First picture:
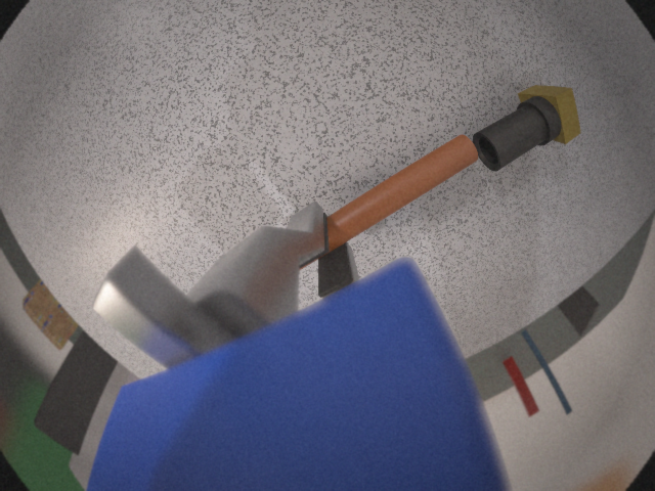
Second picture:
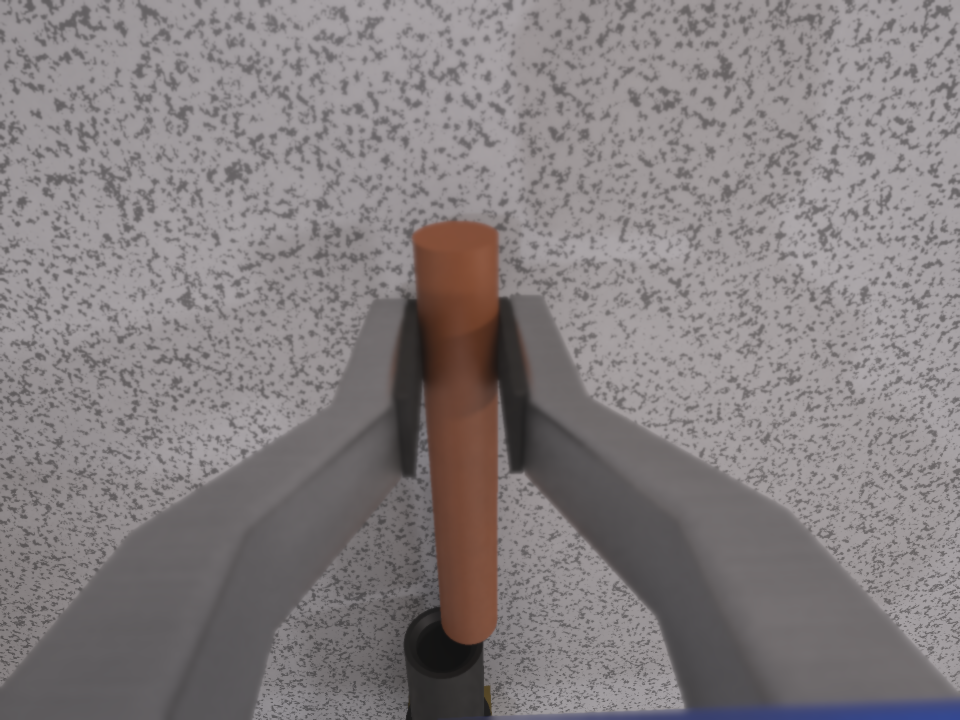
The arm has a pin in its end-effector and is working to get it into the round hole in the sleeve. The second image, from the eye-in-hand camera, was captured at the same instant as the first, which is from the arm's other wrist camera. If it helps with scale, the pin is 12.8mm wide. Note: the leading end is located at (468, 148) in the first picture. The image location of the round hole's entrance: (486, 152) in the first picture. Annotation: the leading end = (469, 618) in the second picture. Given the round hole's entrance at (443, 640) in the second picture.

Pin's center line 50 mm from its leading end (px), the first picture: (369, 209)
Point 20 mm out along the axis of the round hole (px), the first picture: (451, 172)
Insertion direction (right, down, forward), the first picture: [0.83, -0.49, -0.27]
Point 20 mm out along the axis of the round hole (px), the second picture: (440, 584)
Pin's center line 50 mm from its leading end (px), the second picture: (463, 451)
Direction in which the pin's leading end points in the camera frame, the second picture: [0.02, 0.84, 0.53]
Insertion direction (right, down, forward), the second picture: [0.01, 0.86, 0.52]
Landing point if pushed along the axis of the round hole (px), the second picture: (469, 641)
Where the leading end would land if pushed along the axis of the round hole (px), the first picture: (482, 139)

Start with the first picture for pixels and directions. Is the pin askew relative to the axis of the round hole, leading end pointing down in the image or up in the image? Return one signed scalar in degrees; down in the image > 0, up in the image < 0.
-1

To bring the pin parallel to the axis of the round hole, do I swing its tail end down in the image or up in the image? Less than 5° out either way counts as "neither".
neither

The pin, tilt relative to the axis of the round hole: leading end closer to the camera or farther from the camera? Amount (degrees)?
Farther, 1°

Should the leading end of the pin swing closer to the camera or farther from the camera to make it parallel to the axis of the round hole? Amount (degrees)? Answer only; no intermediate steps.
Closer, 1°

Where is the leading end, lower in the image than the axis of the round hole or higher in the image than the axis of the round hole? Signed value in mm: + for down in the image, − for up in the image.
-5

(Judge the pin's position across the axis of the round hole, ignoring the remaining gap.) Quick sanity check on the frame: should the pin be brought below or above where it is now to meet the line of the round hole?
Below

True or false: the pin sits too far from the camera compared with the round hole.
False

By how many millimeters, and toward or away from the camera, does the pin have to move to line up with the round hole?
3 mm away from the camera.
